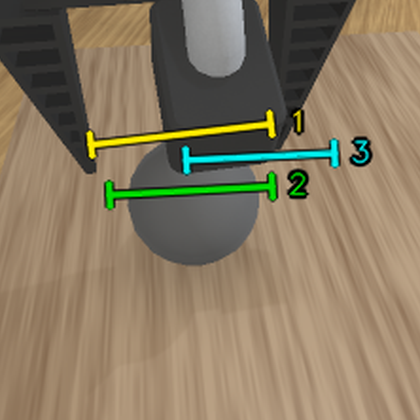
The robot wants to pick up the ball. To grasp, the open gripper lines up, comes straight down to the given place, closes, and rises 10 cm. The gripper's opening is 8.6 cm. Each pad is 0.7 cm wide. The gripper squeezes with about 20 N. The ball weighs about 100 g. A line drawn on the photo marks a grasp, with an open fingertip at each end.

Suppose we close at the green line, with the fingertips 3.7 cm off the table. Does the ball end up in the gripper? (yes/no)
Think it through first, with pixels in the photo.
Open fingertips: [109, 195] and [272, 186]
Way in: clear.
The fingers overlap it by 3.2 cm from their tips.
Width at the pads: 6.7 cm
Once gripped, the pads press on it about 10° from head-on.
Weight: about 100 g
Center of mass: [194, 200], 0.5 cm horizontally from the middle of where it's gripped
The pads can hold that.
Answer: yes
